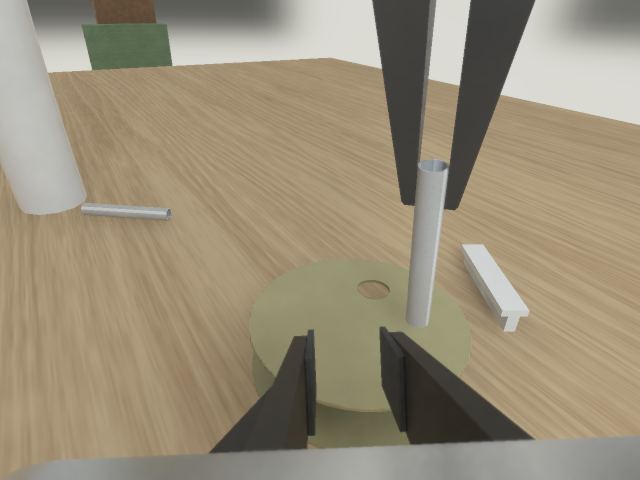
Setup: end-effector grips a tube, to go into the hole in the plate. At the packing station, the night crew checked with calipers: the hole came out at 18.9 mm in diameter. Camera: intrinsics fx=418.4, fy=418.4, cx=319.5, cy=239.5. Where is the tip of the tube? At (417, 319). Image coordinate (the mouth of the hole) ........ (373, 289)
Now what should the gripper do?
Tilt the tube's upper end 3° right and 7° away from the camera, pivoting on its tip. Shift the tube 24.3 mm left and 39.0 mm away from the camera. Then push it straight in.
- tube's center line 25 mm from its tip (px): (421, 278)
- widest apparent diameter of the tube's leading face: 24 px
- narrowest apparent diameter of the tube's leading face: 17 px
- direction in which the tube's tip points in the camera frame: [0.06, 0.81, 0.59]
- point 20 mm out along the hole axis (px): (376, 260)
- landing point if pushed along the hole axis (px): (412, 344)
